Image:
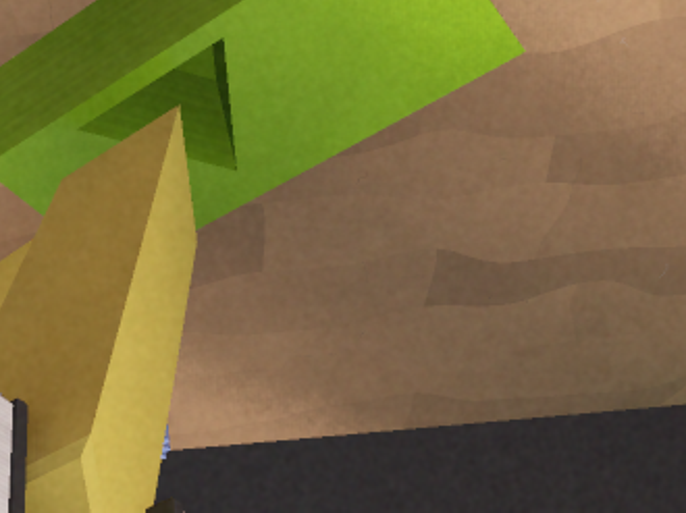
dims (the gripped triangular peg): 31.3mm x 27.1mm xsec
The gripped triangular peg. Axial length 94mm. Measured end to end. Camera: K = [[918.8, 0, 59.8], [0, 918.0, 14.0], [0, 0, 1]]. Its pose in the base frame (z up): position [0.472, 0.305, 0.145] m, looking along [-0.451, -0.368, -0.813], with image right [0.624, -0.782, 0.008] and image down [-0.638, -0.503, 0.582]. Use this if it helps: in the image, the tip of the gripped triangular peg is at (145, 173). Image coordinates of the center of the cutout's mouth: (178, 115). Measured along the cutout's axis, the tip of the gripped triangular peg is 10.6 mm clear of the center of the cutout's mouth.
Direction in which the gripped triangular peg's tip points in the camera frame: [0.23, -0.30, 0.93]
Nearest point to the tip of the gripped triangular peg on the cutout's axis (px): (184, 149)

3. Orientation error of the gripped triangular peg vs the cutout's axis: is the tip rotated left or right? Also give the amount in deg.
Right, 10°

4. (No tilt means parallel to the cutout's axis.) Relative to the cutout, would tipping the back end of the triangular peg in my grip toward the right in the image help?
Yes
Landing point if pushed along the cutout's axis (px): (141, 138)

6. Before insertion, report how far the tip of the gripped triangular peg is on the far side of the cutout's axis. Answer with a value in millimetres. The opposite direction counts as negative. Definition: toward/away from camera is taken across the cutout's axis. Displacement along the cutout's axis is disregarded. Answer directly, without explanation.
5.5

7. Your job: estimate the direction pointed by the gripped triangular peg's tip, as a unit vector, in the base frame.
[-0.08, -0.37, -0.93]

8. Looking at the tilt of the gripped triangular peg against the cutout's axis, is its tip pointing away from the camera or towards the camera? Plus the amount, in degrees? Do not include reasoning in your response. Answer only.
Away, 19°

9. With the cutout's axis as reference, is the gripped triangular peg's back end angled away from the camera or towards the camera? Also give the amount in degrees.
Towards, 19°

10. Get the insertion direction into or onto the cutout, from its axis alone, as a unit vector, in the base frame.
[0.00, 0.00, -1.00]

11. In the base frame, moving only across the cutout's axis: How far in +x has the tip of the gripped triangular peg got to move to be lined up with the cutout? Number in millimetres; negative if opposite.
10.1

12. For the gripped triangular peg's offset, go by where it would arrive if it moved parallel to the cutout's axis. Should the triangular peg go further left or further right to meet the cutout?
right

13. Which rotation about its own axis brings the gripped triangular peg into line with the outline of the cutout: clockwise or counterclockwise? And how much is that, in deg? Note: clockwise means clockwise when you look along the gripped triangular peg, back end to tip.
Clockwise, 1°
